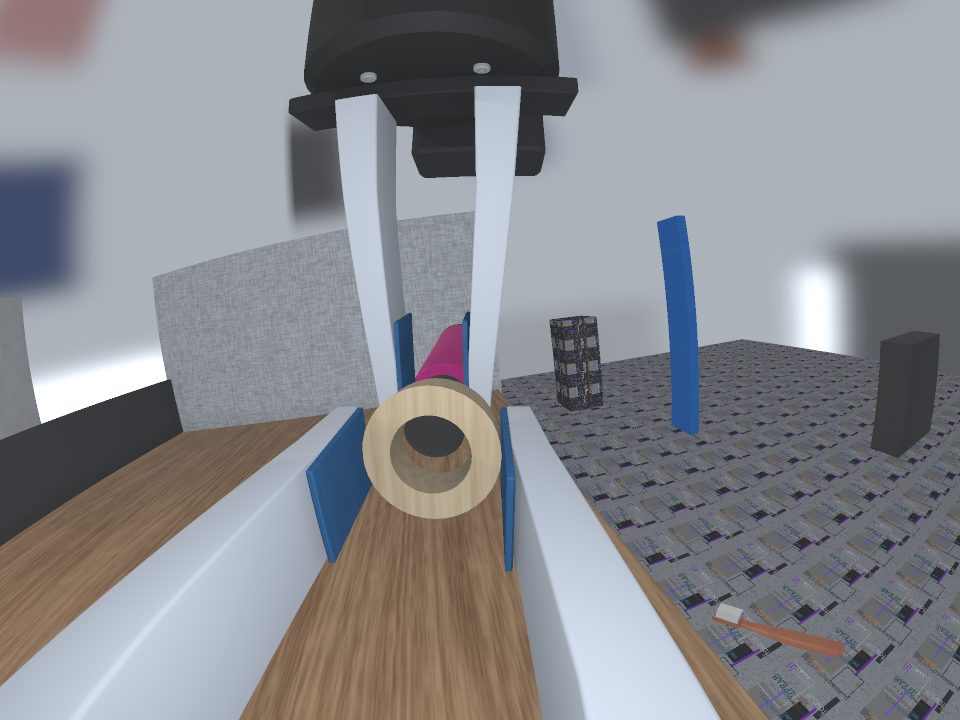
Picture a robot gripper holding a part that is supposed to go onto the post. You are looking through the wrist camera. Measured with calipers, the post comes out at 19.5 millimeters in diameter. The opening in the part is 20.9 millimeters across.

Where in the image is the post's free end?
[433, 432]
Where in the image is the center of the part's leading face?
[437, 439]
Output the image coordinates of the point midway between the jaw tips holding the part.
[432, 447]
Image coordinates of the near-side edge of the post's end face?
[439, 411]
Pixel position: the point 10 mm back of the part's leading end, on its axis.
[433, 449]
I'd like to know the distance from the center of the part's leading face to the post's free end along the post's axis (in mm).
8.7
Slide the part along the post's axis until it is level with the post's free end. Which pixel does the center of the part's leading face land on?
[441, 427]
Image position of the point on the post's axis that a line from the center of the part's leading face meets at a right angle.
[429, 445]
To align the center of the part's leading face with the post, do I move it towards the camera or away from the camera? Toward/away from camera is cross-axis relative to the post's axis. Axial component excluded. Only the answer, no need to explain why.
away
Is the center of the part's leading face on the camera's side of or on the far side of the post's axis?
camera's side
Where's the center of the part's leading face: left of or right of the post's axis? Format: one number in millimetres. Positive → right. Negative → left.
1.9
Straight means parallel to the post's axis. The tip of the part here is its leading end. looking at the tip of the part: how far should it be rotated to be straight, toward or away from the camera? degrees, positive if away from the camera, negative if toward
-10°
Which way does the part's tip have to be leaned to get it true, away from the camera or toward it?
Toward
